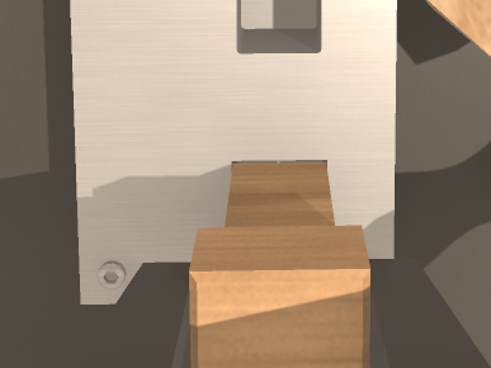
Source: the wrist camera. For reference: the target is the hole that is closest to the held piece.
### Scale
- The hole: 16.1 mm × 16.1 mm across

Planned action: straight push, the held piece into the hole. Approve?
Yes. It's lined up and straight, so guide it straight in.
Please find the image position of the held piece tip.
(279, 207)
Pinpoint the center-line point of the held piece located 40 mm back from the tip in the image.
(280, 325)
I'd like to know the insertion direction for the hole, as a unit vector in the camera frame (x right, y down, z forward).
[-0.04, -0.14, 0.99]
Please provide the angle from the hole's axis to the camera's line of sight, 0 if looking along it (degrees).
22°
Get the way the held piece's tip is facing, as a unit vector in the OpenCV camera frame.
[-0.04, -0.14, 0.99]
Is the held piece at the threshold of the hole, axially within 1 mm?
Yes
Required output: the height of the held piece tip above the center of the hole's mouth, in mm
0 mm
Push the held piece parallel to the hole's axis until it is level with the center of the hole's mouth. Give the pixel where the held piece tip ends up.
(279, 207)
